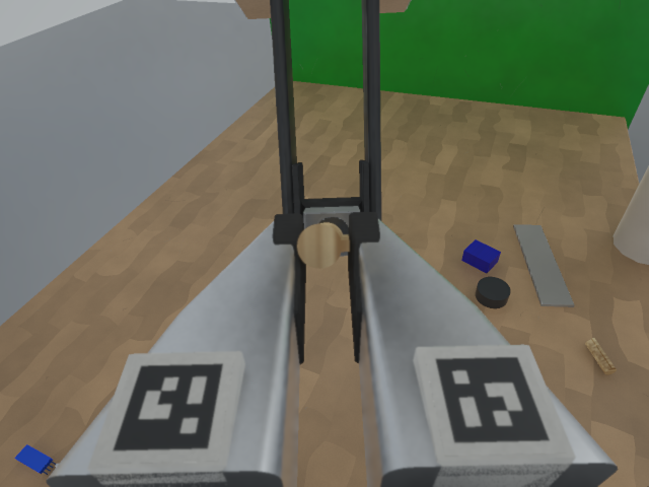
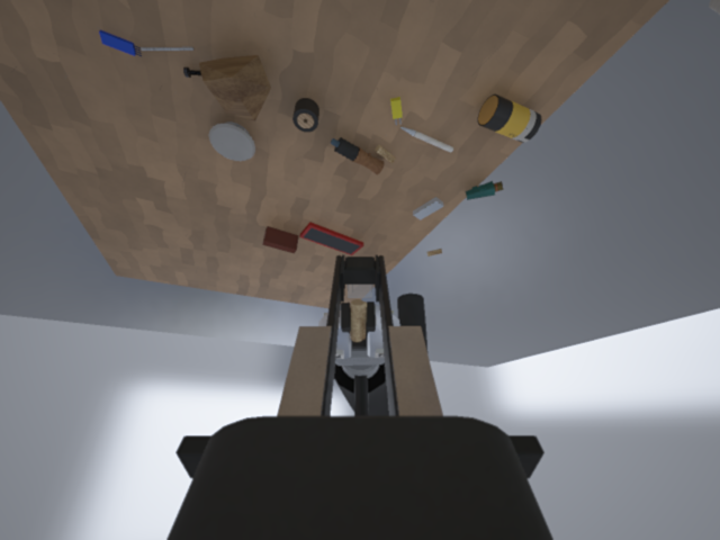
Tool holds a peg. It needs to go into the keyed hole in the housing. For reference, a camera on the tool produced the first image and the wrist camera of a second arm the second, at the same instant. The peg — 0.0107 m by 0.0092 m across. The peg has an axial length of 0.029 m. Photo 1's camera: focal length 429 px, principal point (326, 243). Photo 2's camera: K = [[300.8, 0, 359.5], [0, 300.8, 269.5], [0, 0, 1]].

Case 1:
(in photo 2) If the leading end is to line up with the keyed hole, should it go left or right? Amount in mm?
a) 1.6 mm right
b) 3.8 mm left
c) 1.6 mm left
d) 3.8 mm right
a

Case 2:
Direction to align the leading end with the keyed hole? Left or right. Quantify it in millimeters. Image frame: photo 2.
Right, 1.6 mm

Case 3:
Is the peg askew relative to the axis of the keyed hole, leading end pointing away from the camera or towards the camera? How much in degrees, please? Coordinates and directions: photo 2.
Away, 9.6 deg

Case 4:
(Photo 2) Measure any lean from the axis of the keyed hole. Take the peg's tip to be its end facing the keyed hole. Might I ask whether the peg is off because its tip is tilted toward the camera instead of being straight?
No

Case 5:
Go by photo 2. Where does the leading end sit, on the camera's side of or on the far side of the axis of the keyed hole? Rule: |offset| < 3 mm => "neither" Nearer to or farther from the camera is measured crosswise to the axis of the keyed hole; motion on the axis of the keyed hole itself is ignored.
neither
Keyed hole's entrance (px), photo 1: (332, 234)
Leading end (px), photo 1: (326, 239)
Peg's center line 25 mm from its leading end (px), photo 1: (320, 245)
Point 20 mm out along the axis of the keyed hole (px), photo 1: (332, 251)
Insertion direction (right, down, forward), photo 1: [0.02, -0.22, 0.97]
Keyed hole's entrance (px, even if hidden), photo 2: (360, 292)
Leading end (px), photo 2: (357, 302)
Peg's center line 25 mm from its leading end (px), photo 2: (356, 333)
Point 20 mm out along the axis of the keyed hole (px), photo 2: (360, 315)
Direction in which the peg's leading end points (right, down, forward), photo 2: [0.02, -0.93, -0.37]
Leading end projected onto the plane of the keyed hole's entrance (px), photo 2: (357, 292)
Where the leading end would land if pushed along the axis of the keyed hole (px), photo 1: (327, 233)
